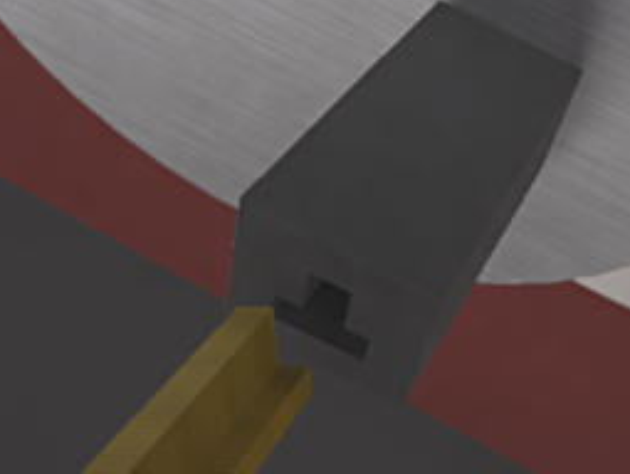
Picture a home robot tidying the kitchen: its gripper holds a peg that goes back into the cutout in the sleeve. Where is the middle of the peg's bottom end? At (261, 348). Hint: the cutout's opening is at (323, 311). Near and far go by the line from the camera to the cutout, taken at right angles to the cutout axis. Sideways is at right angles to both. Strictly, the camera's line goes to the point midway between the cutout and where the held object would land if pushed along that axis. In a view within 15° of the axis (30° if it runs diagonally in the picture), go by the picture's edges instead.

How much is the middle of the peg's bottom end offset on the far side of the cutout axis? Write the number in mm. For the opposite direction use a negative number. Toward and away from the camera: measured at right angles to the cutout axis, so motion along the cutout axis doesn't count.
2.8
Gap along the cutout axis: 3.4 mm
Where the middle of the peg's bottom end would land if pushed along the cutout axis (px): (291, 310)

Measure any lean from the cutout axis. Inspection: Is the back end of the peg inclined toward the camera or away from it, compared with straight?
The back end is inclined 18° toward the camera.

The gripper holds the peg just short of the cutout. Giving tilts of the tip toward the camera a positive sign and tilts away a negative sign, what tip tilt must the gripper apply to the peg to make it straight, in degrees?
+18°

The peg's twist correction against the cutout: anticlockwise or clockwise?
The twist correction is clockwise.

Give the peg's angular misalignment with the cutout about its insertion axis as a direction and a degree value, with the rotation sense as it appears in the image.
anticlockwise 24 deg
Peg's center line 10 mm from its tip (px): (168, 458)
